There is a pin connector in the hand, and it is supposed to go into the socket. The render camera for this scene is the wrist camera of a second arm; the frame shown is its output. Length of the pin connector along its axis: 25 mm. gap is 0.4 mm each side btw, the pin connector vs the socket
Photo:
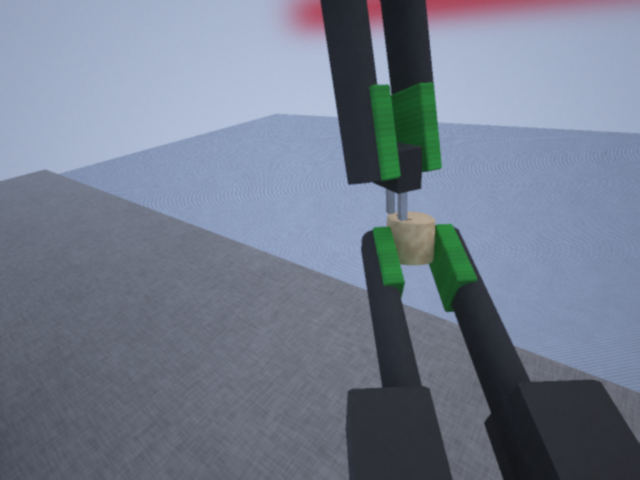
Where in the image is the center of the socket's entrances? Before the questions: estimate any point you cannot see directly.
[403, 217]
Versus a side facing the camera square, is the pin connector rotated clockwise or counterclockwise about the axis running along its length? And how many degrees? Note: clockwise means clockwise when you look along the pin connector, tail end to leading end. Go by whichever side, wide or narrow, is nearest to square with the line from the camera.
Counterclockwise, 31 degrees
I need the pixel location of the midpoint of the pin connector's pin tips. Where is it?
[396, 216]
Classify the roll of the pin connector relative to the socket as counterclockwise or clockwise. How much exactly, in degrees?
Counterclockwise, 18 degrees
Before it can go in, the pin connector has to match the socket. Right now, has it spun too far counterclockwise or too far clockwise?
counterclockwise
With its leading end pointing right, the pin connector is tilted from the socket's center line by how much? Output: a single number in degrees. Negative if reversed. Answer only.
2
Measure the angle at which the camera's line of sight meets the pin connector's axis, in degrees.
69 degrees
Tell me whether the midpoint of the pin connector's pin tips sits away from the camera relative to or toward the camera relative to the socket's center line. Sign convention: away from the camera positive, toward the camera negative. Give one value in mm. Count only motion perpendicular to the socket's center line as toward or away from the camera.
-11.0
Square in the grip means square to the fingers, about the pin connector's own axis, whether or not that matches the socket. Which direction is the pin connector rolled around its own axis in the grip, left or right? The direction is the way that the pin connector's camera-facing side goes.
Left
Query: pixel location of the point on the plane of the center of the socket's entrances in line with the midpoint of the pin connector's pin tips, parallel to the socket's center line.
[396, 223]
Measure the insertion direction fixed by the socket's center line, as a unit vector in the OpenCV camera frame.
[0.04, 0.96, 0.26]
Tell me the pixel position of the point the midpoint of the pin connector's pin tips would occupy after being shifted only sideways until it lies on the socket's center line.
[403, 210]
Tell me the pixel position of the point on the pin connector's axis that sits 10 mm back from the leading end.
[396, 189]
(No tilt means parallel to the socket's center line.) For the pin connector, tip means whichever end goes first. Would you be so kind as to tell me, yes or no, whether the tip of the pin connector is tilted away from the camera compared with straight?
Yes
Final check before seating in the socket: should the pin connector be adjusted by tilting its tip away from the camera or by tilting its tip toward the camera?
It should be adjusted by tilting its tip 9° toward the camera.
